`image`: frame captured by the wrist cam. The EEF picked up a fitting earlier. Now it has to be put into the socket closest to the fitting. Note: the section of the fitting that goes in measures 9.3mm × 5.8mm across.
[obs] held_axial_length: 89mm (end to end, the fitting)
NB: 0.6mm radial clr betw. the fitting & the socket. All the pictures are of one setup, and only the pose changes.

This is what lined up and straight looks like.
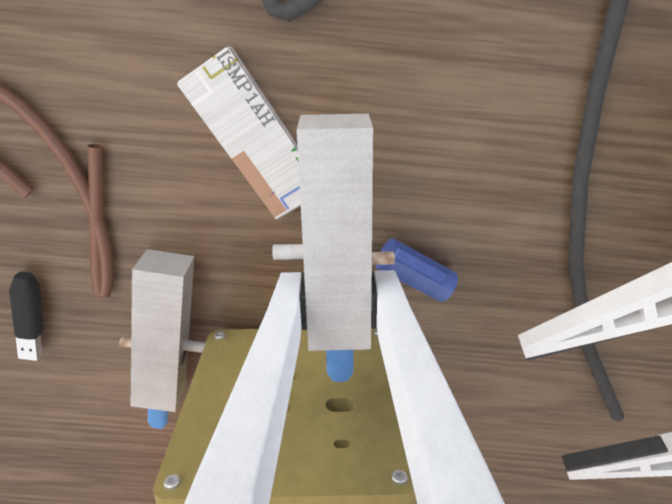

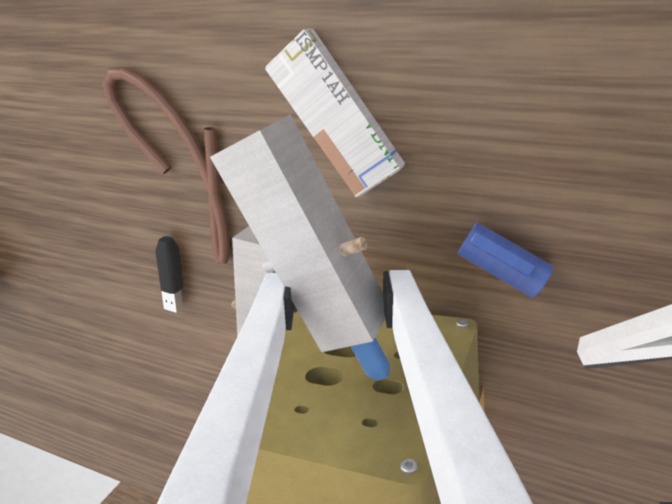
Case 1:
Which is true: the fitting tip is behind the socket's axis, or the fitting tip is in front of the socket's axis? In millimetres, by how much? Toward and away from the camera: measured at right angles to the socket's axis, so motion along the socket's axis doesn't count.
3.4 mm in front
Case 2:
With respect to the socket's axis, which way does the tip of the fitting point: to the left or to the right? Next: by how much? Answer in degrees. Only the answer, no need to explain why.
19 deg right
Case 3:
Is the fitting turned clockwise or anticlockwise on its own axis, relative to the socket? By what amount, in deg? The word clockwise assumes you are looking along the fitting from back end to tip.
0 deg
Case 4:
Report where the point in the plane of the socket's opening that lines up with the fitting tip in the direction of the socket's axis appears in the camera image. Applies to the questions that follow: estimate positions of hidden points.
(383, 393)
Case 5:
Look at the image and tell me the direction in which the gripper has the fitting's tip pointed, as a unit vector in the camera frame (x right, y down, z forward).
[0.45, 0.85, 0.25]

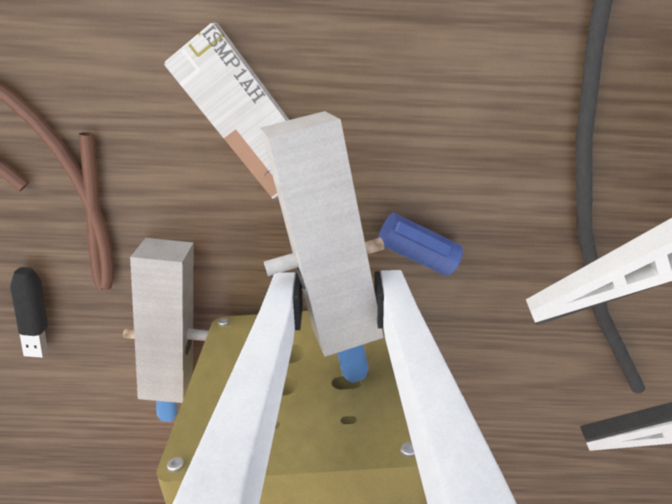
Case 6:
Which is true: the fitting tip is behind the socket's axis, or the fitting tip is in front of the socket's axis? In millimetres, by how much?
0.3 mm in front
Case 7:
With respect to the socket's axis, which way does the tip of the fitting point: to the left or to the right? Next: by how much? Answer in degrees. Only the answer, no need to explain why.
7 deg right
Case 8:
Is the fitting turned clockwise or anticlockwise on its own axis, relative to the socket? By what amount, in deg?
14 deg anticlockwise
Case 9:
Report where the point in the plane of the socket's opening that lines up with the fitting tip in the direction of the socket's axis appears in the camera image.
(357, 381)
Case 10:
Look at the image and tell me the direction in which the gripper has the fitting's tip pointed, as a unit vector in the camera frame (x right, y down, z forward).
[0.20, 0.89, 0.41]

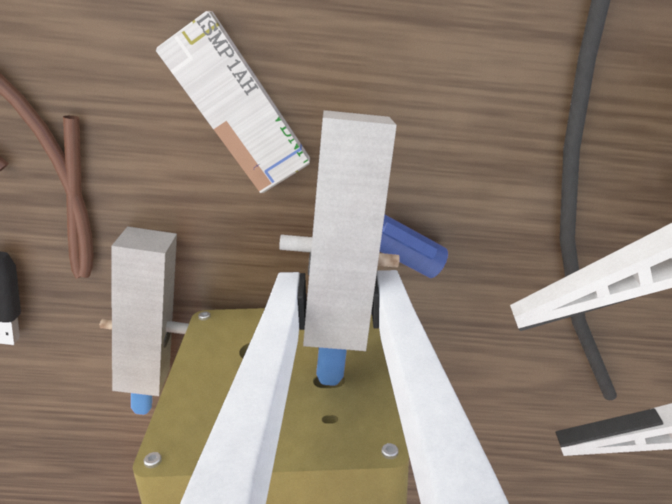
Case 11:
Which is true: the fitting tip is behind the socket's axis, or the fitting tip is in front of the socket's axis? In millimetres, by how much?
1.9 mm in front
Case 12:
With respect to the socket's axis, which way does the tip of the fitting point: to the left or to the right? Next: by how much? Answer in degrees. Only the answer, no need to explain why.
7 deg left
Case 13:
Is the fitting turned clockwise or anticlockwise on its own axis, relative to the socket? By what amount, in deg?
1 deg clockwise
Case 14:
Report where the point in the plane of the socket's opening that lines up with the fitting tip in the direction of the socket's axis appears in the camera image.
(329, 384)
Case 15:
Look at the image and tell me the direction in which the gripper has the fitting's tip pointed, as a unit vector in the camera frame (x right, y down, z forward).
[-0.10, 0.93, 0.35]
